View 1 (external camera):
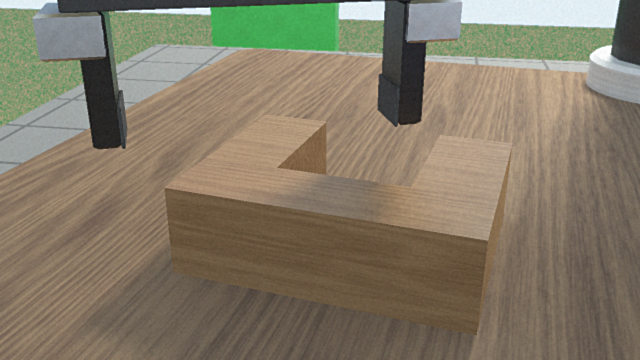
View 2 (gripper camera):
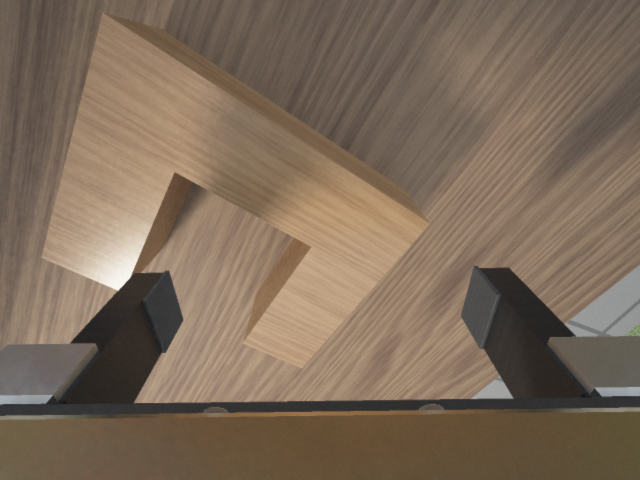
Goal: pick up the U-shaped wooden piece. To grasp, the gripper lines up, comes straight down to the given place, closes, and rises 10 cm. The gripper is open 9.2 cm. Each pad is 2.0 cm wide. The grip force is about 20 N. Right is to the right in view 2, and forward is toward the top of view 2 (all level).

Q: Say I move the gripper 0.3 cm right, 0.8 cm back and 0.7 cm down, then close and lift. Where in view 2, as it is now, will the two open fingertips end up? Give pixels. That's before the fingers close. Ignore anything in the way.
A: [199, 300] and [462, 297]

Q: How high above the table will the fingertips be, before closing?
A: 3.6 cm

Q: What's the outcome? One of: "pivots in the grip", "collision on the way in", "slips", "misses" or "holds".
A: misses
